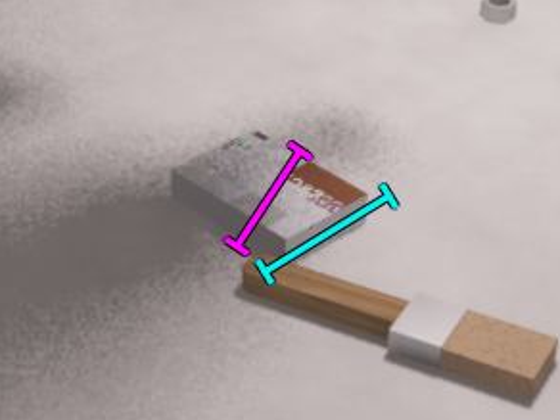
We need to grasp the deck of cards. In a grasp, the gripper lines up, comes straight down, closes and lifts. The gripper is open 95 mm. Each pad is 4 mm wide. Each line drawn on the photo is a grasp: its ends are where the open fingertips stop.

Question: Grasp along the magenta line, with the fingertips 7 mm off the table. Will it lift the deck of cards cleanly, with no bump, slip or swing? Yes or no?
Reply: Yes
